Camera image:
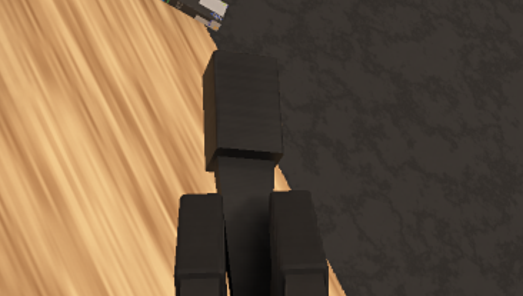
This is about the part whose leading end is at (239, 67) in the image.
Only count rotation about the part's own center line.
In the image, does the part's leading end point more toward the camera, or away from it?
Away

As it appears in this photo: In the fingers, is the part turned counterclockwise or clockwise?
Clockwise

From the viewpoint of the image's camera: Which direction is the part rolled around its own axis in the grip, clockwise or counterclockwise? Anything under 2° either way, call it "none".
Clockwise

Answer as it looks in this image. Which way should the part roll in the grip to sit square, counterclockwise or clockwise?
Counterclockwise

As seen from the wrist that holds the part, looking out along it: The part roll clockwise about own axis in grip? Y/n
Yes
